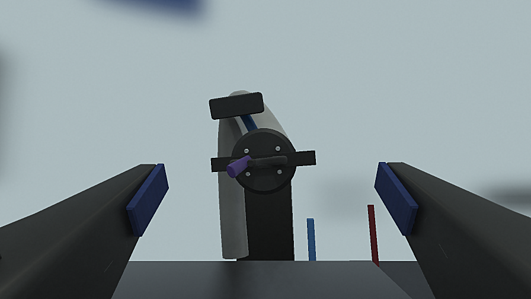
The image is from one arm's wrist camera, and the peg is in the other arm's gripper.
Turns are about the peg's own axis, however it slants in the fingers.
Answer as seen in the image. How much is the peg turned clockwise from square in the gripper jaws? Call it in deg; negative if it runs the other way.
-21
